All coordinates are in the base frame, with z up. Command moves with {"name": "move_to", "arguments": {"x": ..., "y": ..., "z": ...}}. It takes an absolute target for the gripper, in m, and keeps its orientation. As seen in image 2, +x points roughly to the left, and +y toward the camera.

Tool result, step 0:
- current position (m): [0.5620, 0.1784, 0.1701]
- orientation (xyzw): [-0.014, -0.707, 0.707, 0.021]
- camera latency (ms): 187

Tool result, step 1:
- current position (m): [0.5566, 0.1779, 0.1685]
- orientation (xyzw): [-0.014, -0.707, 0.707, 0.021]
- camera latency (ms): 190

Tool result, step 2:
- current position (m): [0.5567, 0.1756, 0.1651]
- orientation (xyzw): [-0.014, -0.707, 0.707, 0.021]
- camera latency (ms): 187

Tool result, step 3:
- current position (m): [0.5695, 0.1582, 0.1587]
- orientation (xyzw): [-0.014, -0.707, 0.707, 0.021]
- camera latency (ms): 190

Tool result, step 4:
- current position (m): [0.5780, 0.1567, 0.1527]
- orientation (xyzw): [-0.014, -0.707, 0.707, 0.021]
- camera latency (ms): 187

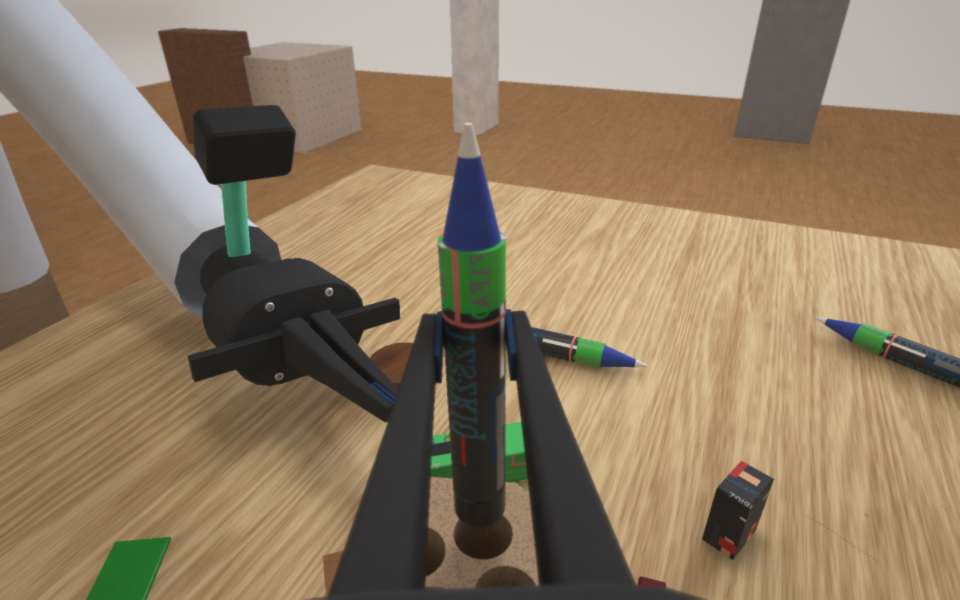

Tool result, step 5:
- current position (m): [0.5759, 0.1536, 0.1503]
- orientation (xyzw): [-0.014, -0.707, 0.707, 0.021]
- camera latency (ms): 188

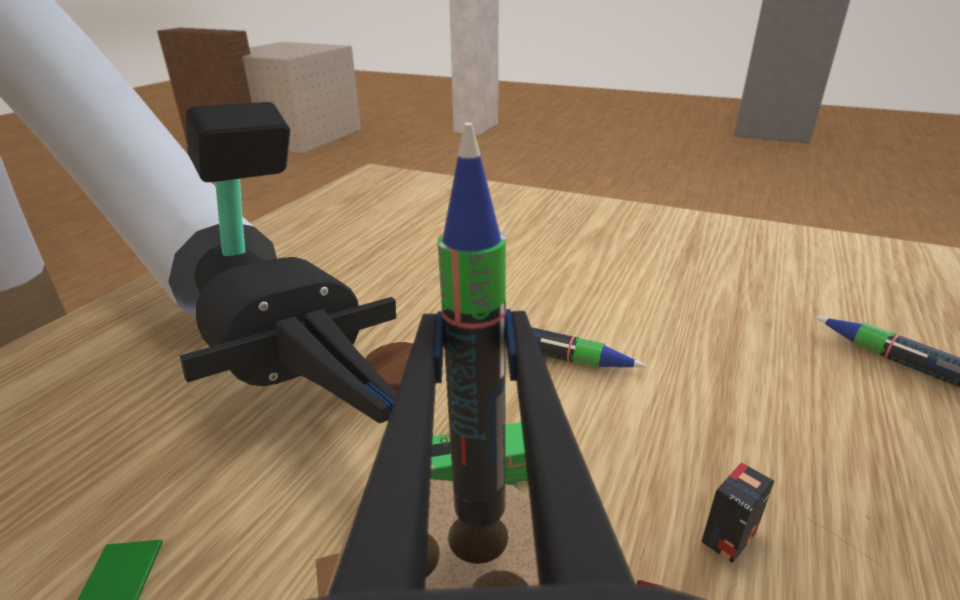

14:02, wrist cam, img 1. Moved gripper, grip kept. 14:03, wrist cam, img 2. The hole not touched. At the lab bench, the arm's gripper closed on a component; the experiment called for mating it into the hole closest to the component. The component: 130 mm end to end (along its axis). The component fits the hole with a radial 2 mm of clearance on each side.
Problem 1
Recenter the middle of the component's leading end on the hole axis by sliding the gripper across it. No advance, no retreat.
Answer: {"name": "move_to", "arguments": {"x": 0.5767, "y": 0.1540, "z": 0.1503}}
